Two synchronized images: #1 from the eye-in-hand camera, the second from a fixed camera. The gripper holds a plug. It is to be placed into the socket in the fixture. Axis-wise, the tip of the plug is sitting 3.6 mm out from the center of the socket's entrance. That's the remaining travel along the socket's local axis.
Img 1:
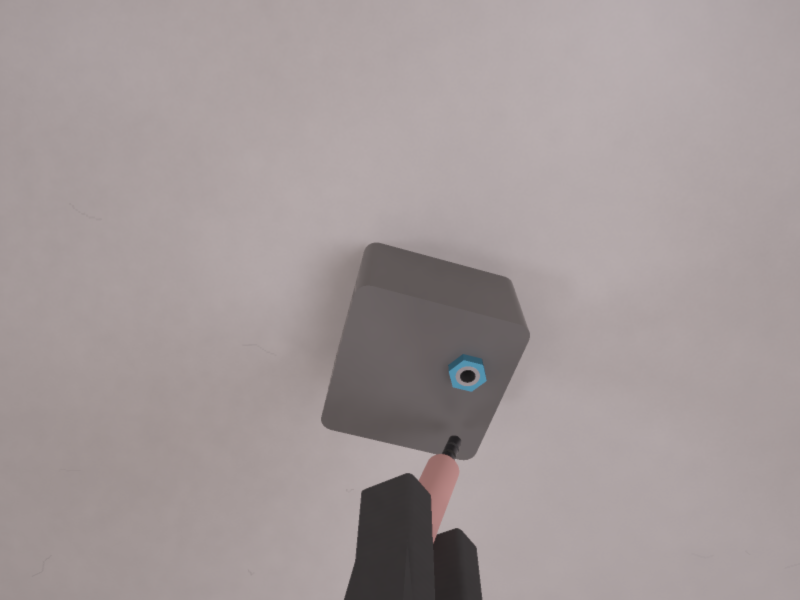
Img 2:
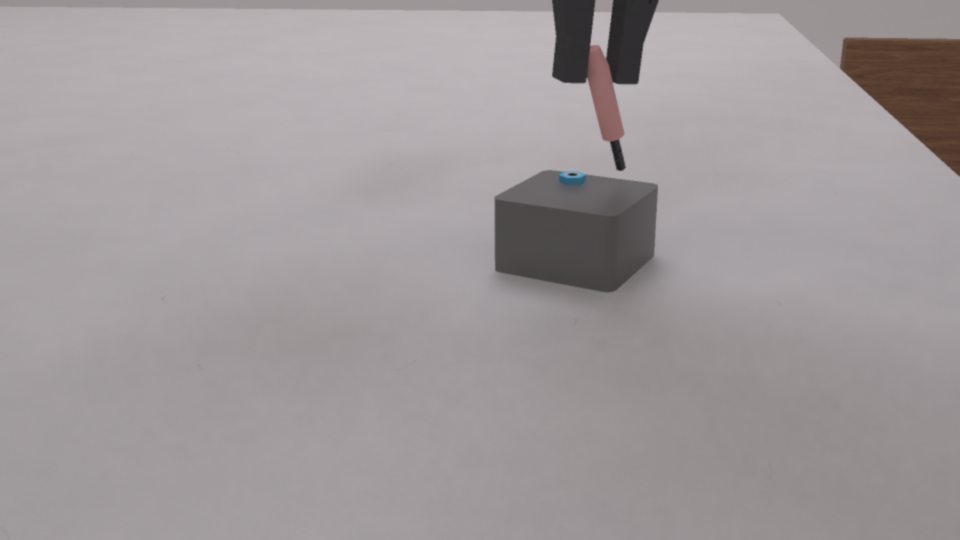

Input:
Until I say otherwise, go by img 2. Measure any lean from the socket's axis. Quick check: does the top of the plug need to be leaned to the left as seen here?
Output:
No.
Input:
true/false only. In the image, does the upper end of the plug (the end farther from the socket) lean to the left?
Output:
true
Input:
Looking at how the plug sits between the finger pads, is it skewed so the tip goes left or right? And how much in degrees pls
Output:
right, 24 deg
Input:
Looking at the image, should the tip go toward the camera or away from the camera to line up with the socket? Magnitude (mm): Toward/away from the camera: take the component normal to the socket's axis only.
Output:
away, 4.5 mm
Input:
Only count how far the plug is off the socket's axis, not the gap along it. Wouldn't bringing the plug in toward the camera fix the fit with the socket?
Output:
No
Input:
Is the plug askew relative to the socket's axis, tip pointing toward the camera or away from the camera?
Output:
away
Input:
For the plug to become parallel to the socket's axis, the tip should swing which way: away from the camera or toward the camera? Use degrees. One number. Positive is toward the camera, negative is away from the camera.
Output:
15
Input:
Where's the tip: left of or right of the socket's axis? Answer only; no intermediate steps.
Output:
right
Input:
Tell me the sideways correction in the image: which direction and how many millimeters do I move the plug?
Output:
Left, 17.6 mm
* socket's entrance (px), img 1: [467, 376]
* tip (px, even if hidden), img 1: [455, 440]
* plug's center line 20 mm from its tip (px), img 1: [436, 483]
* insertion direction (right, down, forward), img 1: [0.03, -0.47, 0.88]
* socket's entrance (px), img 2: [572, 174]
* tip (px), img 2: [621, 169]
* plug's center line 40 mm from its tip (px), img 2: [597, 68]
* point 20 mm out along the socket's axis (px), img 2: [573, 120]
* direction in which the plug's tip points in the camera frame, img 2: [0.28, 0.80, 0.53]
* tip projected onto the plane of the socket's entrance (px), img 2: [620, 179]
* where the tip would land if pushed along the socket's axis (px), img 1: [454, 430]
